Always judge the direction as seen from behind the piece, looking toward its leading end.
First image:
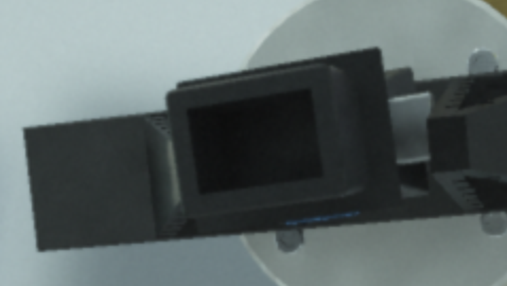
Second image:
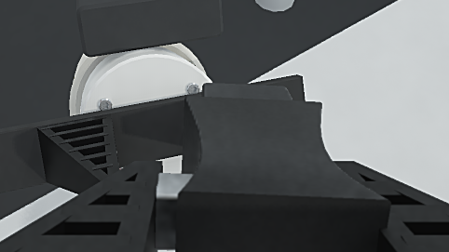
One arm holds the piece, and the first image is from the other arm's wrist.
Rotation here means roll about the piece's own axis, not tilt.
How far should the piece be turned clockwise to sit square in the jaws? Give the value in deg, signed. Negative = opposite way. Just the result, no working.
-3
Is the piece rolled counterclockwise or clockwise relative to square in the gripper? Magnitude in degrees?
clockwise, 3°
